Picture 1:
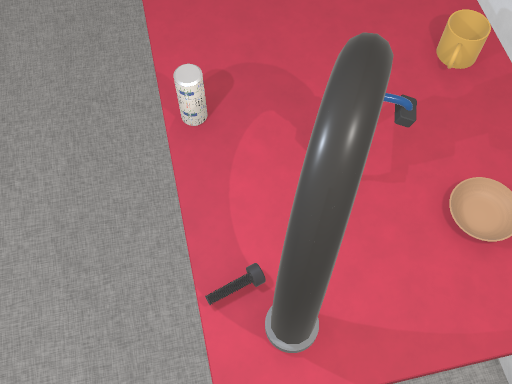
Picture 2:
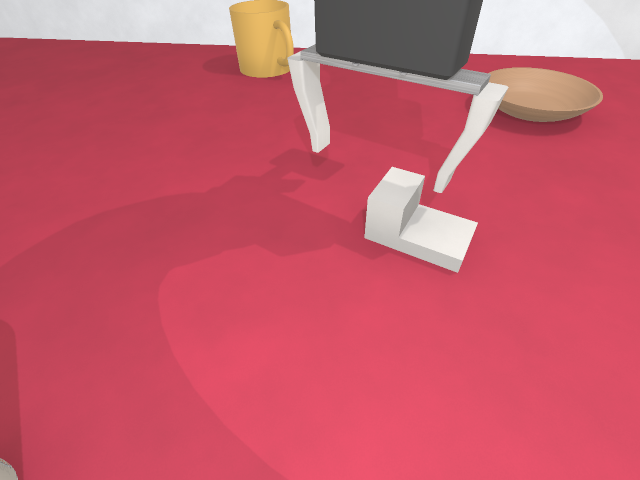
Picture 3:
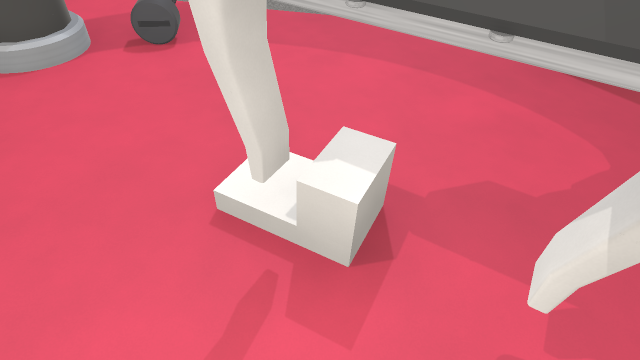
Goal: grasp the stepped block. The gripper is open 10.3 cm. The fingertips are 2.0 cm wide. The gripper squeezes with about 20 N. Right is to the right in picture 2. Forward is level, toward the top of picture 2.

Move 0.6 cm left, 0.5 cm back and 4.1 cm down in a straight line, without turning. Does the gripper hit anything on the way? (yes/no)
yes
